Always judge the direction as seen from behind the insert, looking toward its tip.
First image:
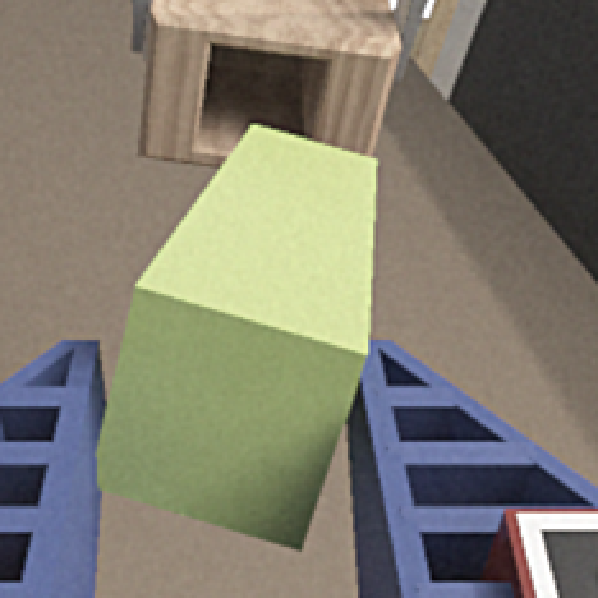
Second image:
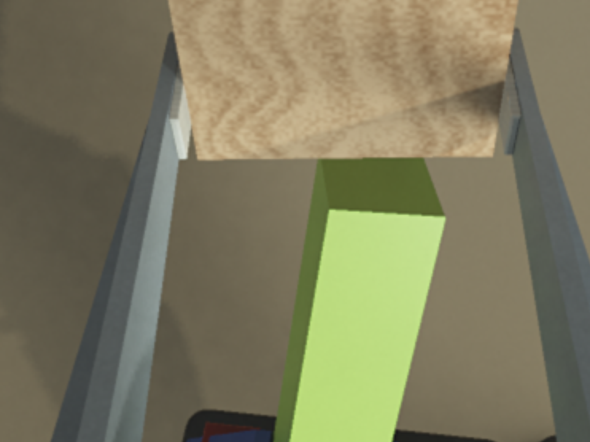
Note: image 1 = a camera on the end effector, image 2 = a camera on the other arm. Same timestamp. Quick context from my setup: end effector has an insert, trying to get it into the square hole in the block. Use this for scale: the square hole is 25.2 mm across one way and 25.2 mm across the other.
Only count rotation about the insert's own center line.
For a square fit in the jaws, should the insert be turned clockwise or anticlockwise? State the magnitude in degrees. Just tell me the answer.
anticlockwise, 14°
